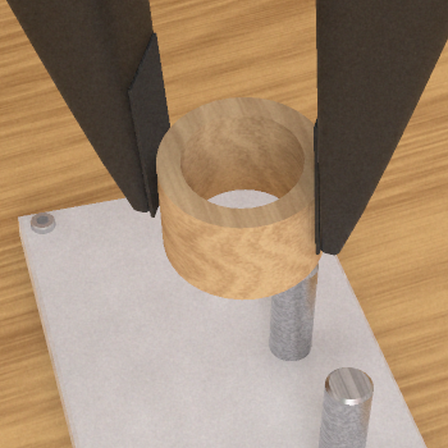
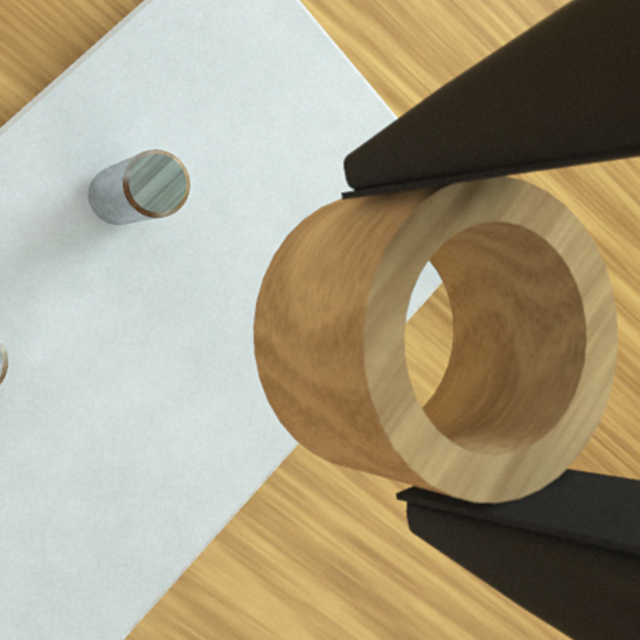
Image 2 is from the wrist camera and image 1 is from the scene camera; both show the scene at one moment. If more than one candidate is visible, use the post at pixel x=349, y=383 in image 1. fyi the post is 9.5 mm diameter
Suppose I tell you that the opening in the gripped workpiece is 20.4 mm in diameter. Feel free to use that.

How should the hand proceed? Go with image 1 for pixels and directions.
Swing the gripped workpiece's tail end 7.7° away from the camera, pivoting on its leading end. Move the gripped workpiece 21.6 mm right and 4.2 mm away from the camera. Then push it straight on.
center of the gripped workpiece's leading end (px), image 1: [243, 234]
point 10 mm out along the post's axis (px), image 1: [353, 350]
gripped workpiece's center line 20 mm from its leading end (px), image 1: [242, 160]
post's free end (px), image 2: [158, 183]
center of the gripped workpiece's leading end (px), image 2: [374, 331]
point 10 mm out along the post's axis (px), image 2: [176, 177]
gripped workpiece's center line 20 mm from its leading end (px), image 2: [500, 338]
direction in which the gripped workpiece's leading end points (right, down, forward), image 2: [-0.51, 0.03, 0.86]
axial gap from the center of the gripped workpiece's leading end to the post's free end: 42.8 mm
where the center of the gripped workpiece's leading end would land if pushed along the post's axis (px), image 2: [244, 313]
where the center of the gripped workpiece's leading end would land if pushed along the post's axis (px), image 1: [237, 389]
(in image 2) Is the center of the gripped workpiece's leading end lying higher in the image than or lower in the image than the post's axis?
lower
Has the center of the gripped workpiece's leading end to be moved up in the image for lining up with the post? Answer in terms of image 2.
yes
